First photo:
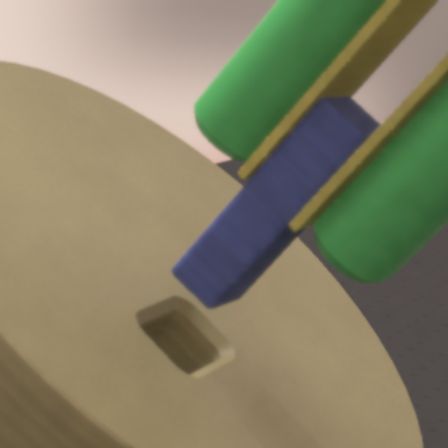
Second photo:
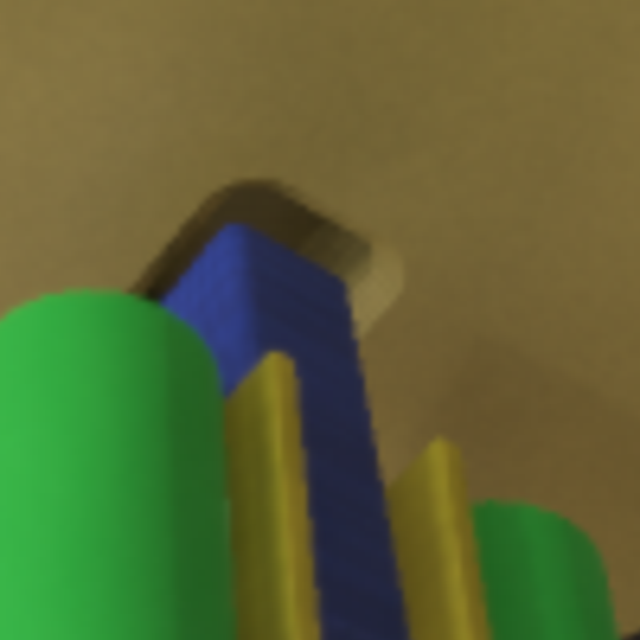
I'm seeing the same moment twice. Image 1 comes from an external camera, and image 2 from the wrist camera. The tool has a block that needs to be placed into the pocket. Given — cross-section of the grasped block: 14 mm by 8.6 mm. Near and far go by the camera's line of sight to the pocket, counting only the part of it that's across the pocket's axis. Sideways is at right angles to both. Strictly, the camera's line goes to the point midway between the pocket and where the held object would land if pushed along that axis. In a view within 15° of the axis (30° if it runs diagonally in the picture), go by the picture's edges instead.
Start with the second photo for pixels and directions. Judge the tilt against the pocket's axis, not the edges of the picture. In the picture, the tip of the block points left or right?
left

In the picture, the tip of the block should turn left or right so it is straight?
right

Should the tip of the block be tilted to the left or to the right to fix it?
The tip should be tilted to the right.

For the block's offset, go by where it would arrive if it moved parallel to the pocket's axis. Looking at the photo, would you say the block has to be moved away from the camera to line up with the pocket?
Yes

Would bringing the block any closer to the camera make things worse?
Yes

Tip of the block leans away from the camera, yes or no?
Yes

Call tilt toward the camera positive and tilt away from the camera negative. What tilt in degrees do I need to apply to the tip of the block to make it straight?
+4.0°

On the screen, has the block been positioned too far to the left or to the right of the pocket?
It has been positioned too far to the left.
